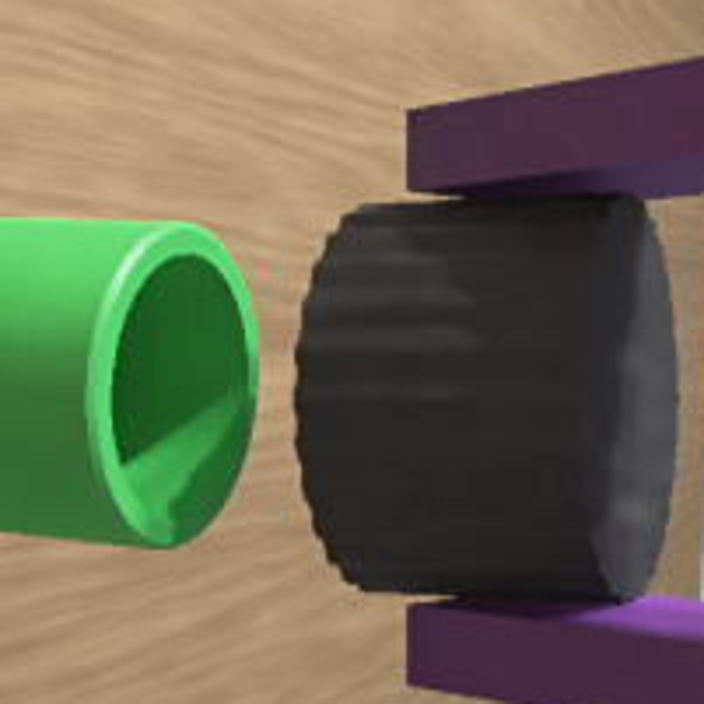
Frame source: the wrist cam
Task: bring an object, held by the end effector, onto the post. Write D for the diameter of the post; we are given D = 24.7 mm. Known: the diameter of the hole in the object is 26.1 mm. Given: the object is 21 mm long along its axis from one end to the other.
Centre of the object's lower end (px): (379, 398)
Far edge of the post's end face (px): (257, 392)
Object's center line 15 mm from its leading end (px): (558, 398)
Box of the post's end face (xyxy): [96, 229, 258, 544]
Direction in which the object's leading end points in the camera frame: [-0.93, 0.00, 0.36]
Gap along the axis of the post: 10.7 mm
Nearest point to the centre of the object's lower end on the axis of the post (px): (313, 396)
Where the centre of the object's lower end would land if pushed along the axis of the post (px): (260, 389)
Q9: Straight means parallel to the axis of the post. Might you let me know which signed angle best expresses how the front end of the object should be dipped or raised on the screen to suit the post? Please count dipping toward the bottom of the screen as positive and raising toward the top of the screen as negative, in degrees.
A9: -4°
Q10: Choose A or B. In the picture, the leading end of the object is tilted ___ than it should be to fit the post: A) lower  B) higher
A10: A
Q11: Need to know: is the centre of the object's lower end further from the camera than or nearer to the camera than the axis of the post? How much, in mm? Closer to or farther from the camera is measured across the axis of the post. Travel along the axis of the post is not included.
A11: 12.2 mm further
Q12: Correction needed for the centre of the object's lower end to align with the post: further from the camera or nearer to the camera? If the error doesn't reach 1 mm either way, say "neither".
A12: Nearer
